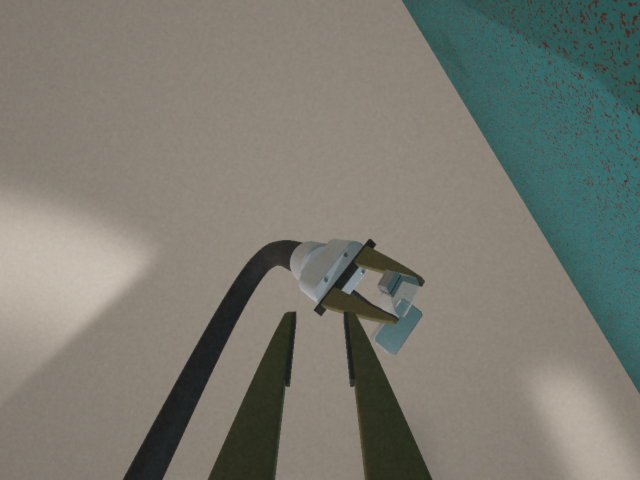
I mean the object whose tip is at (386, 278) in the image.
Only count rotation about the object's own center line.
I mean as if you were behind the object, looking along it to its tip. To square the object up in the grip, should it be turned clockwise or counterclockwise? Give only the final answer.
Counterclockwise
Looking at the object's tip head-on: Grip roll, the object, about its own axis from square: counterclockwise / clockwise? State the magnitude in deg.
7 degrees counterclockwise
